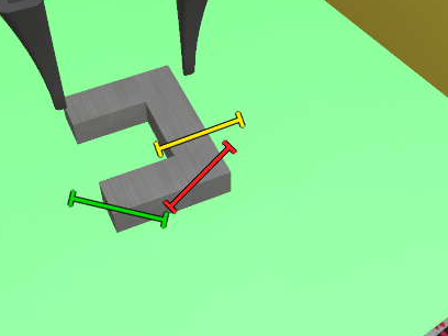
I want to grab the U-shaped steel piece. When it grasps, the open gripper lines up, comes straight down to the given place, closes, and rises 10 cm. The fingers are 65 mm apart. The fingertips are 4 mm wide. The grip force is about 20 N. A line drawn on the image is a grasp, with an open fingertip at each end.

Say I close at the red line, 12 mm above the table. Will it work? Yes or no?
No
